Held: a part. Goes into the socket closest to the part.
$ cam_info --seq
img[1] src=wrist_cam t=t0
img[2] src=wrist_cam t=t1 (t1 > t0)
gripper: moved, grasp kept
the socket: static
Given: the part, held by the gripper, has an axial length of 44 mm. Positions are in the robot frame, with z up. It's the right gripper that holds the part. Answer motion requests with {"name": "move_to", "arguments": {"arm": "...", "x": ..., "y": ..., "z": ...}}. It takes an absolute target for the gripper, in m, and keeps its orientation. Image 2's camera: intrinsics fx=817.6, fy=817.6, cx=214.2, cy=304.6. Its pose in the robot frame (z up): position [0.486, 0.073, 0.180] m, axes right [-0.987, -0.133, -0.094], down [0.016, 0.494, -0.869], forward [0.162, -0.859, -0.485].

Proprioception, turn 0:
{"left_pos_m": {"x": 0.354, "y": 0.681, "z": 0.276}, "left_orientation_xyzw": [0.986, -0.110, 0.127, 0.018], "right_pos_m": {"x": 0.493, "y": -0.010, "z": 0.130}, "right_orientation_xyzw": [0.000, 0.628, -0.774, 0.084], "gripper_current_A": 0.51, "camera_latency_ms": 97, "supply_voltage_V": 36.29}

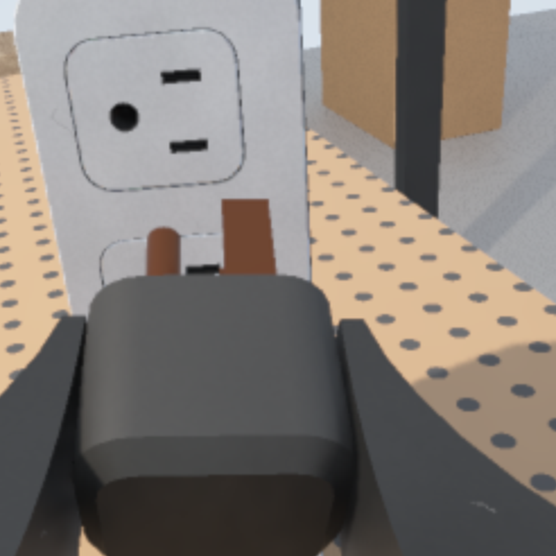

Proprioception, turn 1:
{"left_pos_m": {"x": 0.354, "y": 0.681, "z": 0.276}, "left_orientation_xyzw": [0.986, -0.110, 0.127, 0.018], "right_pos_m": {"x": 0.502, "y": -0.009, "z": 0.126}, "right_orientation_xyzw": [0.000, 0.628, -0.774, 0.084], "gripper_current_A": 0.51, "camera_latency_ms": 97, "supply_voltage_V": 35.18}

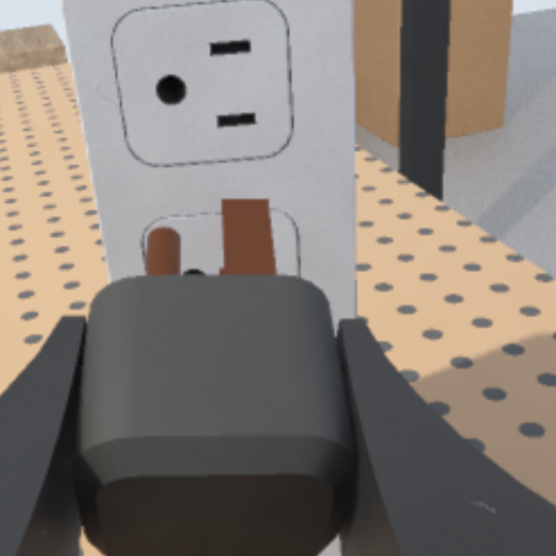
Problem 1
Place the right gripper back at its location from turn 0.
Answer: {"name": "move_to", "arguments": {"arm": "right", "x": 0.493, "y": -0.010, "z": 0.130}}

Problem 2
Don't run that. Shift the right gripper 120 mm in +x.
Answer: {"name": "move_to", "arguments": {"arm": "right", "x": 0.622, "y": -0.009, "z": 0.126}}

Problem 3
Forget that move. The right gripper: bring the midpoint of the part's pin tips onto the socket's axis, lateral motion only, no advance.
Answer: {"name": "move_to", "arguments": {"arm": "right", "x": 0.503, "y": -0.009, "z": 0.137}}
